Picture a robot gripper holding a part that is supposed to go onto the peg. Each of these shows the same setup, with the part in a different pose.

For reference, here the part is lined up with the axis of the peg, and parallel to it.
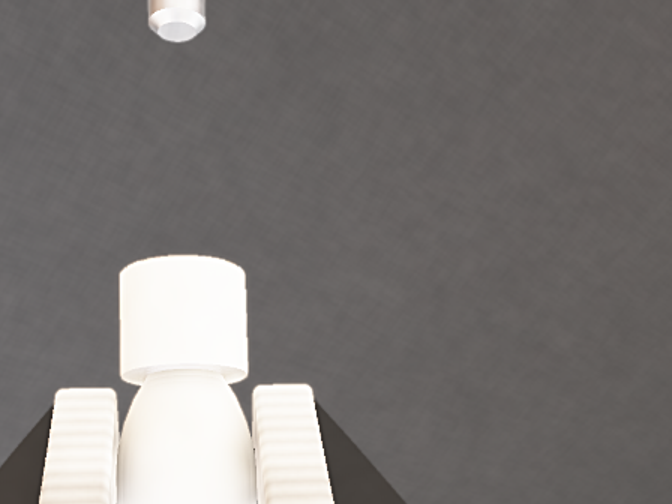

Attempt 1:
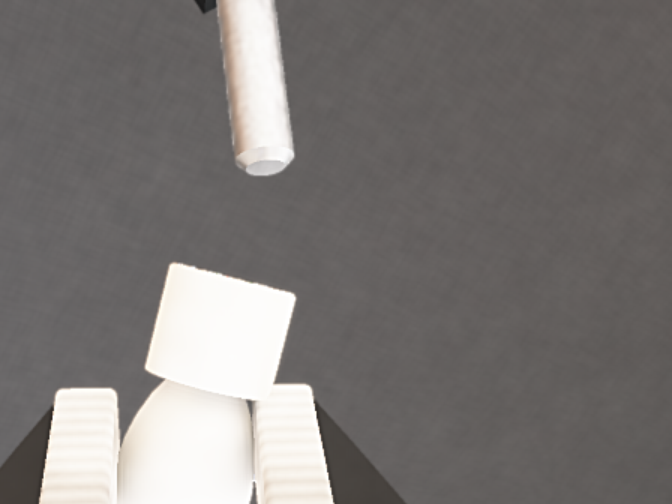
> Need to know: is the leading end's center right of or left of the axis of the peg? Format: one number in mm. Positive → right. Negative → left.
-4.9
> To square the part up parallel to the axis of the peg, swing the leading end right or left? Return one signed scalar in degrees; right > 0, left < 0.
-21
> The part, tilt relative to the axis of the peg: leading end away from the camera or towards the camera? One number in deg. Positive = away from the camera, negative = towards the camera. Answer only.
-16
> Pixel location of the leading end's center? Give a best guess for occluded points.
(233, 278)

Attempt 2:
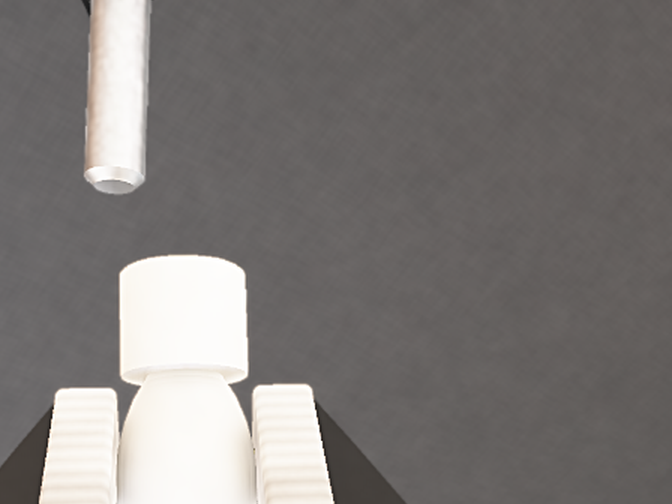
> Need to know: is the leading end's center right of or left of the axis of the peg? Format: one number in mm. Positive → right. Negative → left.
+7.9
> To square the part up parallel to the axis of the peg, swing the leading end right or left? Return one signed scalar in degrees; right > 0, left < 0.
+3
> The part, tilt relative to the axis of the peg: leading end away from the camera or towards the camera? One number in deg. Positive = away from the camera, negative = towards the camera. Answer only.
+1
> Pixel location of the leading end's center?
(182, 274)
